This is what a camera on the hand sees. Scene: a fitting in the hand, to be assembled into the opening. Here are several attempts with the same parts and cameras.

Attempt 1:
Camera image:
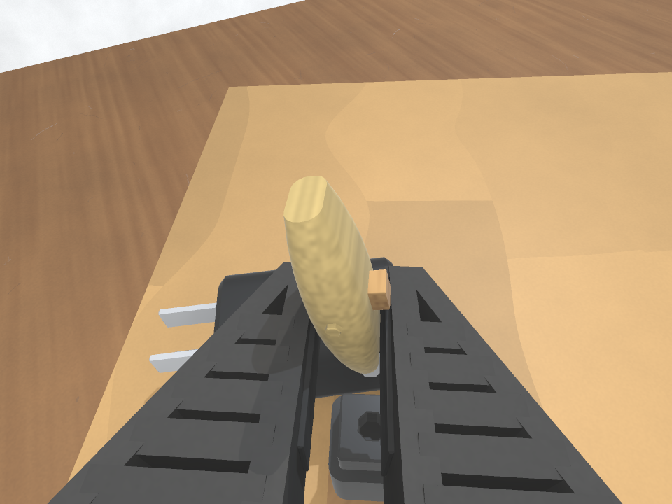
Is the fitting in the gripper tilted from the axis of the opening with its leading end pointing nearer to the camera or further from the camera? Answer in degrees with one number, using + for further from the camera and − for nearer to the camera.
-1
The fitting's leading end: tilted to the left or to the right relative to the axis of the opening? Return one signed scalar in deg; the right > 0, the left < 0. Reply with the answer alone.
+11
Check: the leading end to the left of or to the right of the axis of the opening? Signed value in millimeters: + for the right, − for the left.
-0.2

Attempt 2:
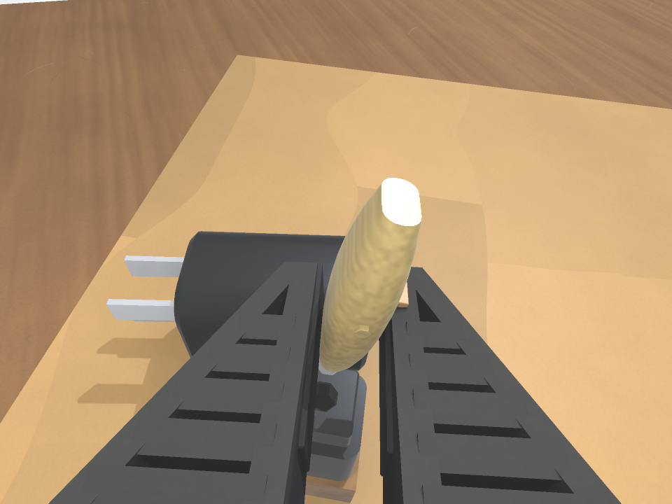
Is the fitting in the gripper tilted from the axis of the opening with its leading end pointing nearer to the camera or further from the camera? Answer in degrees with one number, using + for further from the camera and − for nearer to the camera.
-1
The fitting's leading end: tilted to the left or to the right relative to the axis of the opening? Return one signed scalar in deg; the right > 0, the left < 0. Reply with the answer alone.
-9
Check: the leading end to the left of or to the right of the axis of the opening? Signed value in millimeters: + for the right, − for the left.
+0.2

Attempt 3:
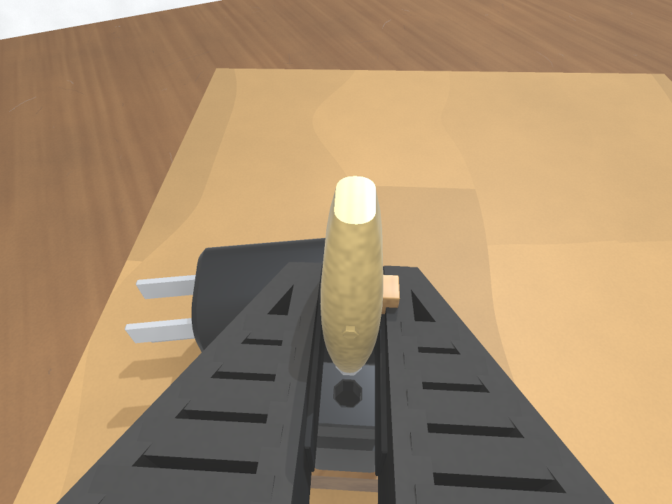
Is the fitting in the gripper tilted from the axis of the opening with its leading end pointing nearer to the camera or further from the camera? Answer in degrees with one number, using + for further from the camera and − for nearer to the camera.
0
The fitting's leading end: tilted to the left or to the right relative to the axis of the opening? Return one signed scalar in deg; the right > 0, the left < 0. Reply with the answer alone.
0
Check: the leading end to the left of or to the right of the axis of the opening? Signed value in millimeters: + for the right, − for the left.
0.0

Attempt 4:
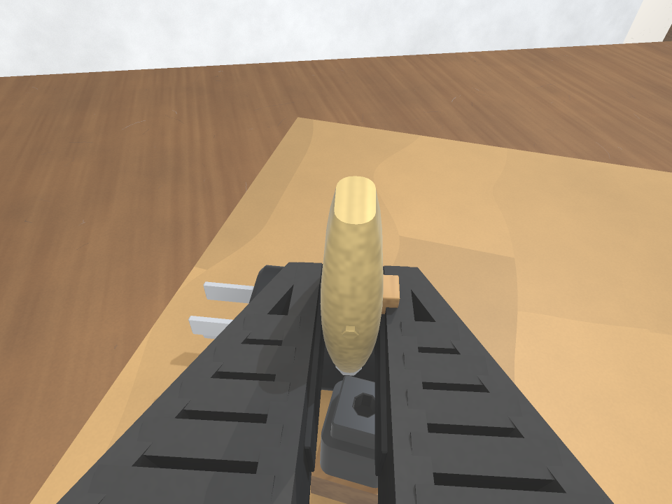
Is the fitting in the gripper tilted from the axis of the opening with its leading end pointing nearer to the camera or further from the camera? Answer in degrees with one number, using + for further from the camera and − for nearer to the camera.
+7
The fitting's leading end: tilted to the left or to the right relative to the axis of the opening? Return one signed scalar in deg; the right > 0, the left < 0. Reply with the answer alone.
+2
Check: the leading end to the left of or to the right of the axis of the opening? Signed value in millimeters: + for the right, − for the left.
-4.0

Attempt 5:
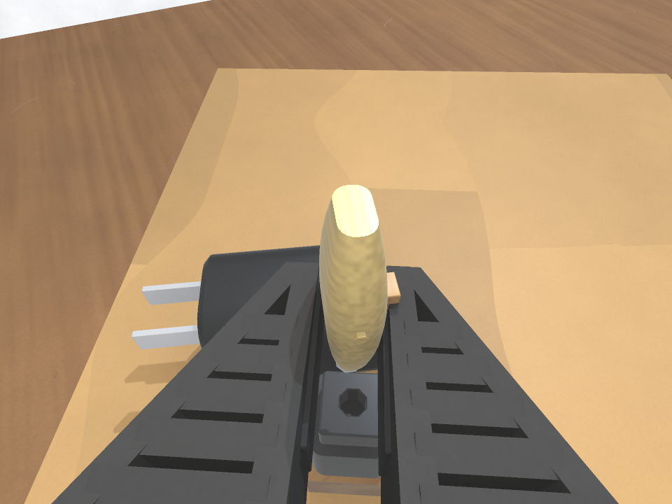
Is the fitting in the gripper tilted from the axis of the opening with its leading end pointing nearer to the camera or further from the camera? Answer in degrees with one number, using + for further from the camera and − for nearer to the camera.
+2
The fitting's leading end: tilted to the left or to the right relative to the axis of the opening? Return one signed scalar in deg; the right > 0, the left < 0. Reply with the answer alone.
0
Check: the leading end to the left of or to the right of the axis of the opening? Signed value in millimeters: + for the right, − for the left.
-1.1

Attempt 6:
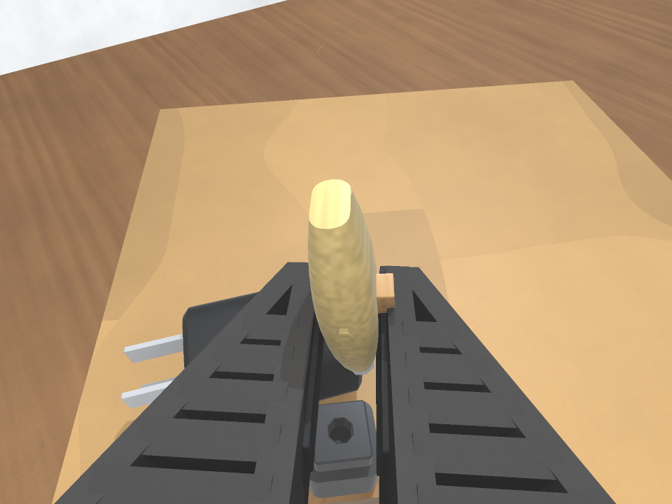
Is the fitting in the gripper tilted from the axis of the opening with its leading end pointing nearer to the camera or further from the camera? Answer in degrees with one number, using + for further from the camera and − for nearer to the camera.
+1
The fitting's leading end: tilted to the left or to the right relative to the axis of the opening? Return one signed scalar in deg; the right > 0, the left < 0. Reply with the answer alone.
+7
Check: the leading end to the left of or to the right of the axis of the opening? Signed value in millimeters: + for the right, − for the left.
+3.2

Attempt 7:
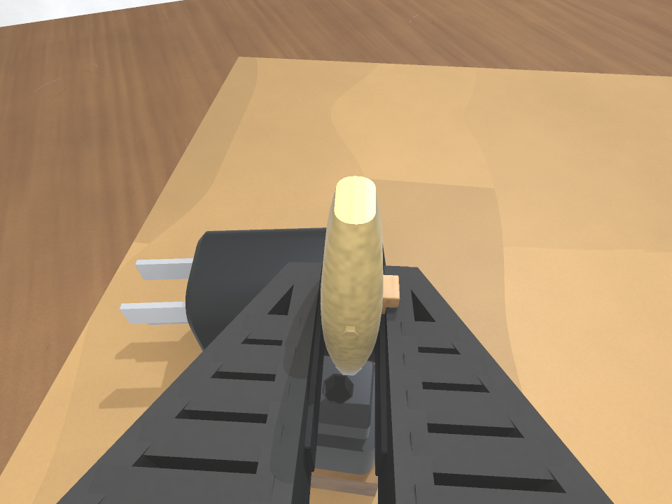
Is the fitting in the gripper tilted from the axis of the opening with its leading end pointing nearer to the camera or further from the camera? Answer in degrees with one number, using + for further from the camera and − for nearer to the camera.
0
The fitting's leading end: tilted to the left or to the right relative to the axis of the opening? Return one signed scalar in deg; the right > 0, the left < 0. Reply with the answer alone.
0
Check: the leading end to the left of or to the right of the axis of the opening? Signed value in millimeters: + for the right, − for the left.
+1.7
